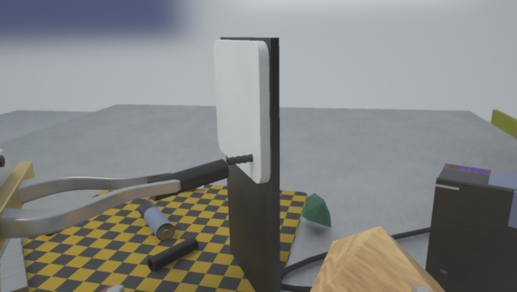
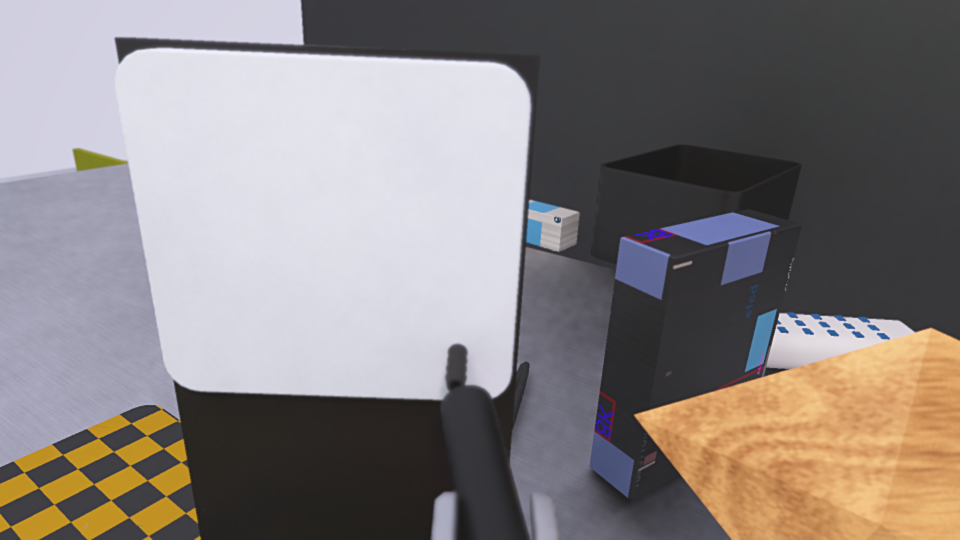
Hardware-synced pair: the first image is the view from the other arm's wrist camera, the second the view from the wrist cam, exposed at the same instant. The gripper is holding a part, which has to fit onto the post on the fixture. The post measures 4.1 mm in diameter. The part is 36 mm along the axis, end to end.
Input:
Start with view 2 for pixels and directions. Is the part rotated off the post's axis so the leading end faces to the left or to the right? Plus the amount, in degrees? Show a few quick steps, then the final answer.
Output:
Leading end at (466, 404)
20 mm back along its center line: (484, 489)
If it were straight, that would be at (463, 480)
The difference has a component of 20.9 px to the right
At about 6.51 px/mm, that's 20.9 / 6.51 = 3.2 mm
Its back end leans asin(3.2 / 20) = 9° that way, so its leading end points to the left
Final answer: left, 9°

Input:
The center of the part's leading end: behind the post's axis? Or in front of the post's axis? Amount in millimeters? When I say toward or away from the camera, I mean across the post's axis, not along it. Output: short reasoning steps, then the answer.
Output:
View 2: leading end at (466, 404), post at (455, 386)
View 1: leading end at (224, 168), post at (227, 161)
Let g be the gap along the axis, d the offset away from view 2's camera, and s the offset to the right in view 2
s ≈ 2.2 mm
In view 2 it looks 3.2 mm out along the axis: 0.54 g + 0.84 d - 0.02 s = 3.2
In view 1 it looks 1.9 mm out along the axis: 0.96 g + 0.1 d - 0.26 s = 1.9
Solving: g = 2.3 mm, d = 2.4 mm
Final answer: behind, 2.4 mm

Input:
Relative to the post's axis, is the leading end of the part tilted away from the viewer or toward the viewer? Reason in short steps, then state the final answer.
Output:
If it were straight, the part would be seen about 35° from end-on
It's seen about 41° from end-on
Its back end leans 41 - 35 = 6° away from the viewer, so its leading end points toward the viewer
Final answer: toward
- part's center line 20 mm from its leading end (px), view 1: (185, 180)
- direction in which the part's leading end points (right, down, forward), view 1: [0.85, -0.25, 0.47]
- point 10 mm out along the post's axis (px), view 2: (453, 418)
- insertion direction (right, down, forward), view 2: [0.00, -0.37, 0.93]
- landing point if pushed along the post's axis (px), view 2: (466, 397)
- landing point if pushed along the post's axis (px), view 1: (229, 167)
